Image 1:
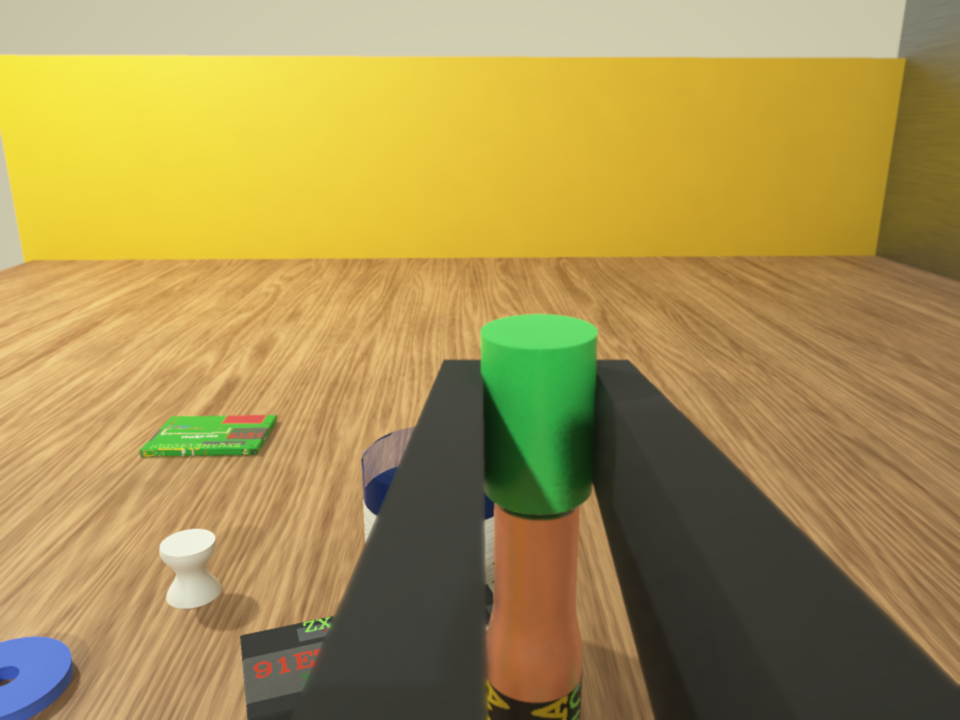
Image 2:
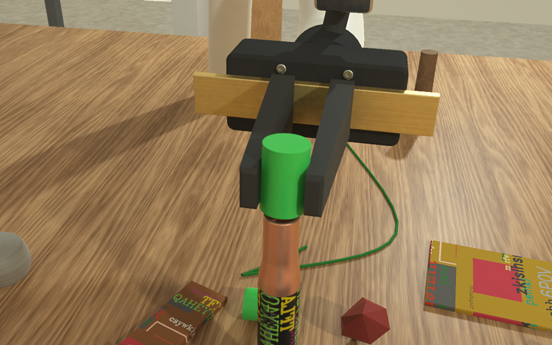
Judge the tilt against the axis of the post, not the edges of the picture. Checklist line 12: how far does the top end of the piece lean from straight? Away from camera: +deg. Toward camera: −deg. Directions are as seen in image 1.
-2°
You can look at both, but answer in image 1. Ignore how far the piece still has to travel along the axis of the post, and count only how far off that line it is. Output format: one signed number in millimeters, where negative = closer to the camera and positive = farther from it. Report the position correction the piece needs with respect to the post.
1.1
